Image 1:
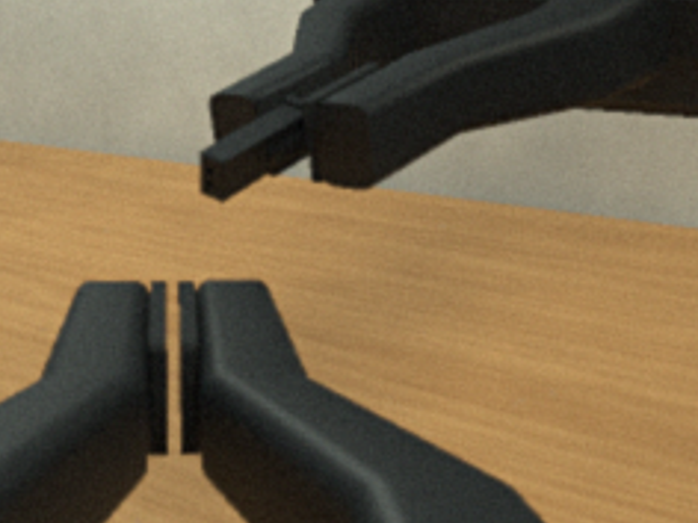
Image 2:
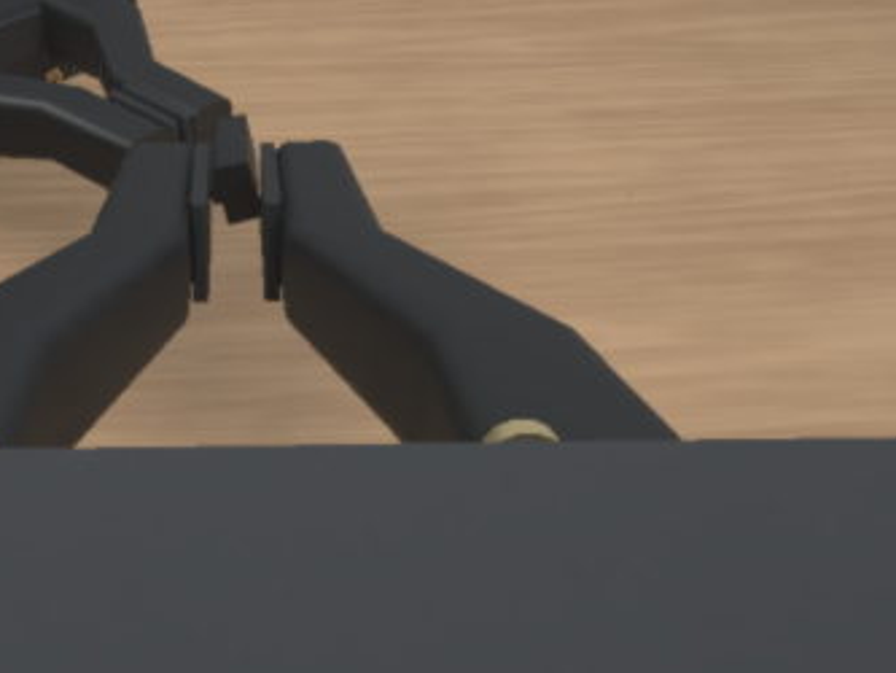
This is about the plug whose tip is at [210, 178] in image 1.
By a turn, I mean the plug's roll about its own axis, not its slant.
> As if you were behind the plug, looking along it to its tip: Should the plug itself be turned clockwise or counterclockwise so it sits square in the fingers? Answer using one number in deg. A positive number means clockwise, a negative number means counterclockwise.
+14
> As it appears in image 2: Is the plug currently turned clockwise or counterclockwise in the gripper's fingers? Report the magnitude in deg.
counterclockwise, 14 deg
